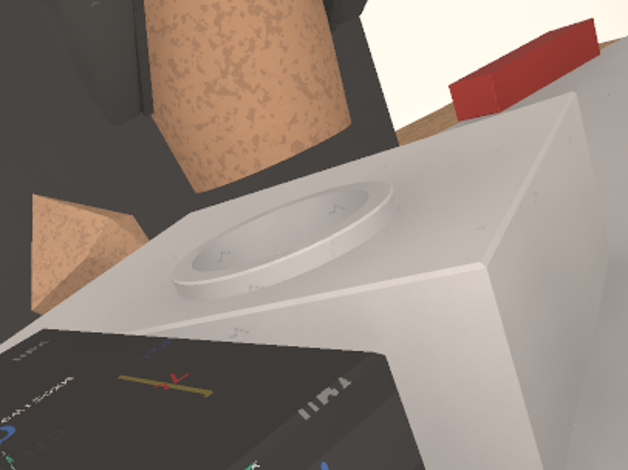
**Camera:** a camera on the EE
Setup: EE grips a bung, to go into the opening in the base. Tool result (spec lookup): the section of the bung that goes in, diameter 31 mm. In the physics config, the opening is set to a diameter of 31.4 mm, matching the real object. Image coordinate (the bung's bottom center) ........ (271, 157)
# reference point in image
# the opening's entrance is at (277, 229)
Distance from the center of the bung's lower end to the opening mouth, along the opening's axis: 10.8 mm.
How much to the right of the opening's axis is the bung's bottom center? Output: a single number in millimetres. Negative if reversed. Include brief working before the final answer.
Bottom at (271, 157), opening at (277, 229)
Gap along the axis ≈ 10.8 mm
Pushed straight in, it lands at (294, 218)
Its miss has a component of 19.3 px to the right
Scale that way ≈ 6.01 px/mm
Offset = 19.3 / 6.01 = 3.2 mm
=> 3.2
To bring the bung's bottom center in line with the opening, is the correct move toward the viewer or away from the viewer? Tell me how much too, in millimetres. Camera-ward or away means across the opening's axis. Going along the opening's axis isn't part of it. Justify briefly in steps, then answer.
Bottom at (271, 157), opening at (277, 229)
Gap along the axis ≈ 10.8 mm
Pushed straight in, it lands at (294, 218)
Its miss has a component of 3.8 px away from the viewer
Scale that way ≈ 1.23 px/mm
Offset = 3.8 / 1.23 = 3.1 mm
=> 3.1 mm toward
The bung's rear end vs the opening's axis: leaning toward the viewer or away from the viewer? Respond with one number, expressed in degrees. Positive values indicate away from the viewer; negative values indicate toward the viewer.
2
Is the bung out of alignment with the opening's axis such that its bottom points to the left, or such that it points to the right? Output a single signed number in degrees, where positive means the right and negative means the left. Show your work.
Bottom at (271, 157)
20 mm back along its center line: (223, 35)
If it were straight, that would be at (225, 34)
The difference has a component of 2.1 px to the left
At about 6.53 px/mm, that's 2.1 / 6.53 = 0.3 mm
Its rear end leans asin(0.3 / 20) = 1° that way, so its bottom points to the right
=> 1
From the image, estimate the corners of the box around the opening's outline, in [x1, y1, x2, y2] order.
[191, 189, 368, 271]
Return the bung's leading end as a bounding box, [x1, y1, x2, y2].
[195, 122, 351, 192]
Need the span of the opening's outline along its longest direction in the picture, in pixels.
191
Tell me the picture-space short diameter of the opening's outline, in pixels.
40
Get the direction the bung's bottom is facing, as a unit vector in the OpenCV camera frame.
[0.40, 0.86, 0.31]
